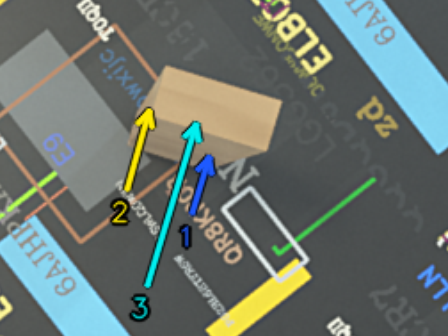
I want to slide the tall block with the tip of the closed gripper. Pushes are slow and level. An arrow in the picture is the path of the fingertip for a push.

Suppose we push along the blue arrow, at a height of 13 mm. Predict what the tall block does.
It slides, and turns counterclockwise by about 15° (seen from above).
